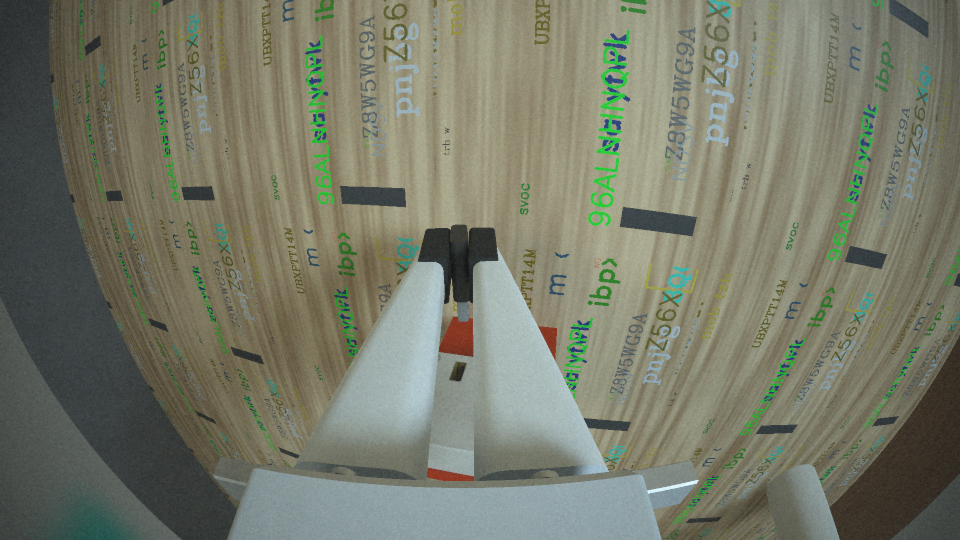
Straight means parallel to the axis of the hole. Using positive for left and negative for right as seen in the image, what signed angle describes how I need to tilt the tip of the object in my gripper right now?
2°
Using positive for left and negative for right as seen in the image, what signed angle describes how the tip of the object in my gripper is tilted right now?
-2°
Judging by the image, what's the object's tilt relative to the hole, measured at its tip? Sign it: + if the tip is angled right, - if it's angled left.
2°
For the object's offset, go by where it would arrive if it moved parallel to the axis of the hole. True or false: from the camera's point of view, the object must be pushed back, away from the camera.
False
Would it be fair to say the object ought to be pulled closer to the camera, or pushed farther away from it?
pulled
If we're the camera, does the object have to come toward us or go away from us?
toward us
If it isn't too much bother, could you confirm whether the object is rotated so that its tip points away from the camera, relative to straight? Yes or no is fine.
Yes
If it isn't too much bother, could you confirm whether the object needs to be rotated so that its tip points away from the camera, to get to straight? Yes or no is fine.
No
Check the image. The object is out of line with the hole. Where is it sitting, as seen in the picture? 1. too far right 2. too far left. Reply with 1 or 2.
1
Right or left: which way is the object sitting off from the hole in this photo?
right
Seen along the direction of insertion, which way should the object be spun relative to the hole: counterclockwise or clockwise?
It should be spun clockwise.
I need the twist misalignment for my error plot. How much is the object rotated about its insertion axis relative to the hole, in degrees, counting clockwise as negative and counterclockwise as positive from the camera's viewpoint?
12°
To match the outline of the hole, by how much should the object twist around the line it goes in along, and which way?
Clockwise, 12°.
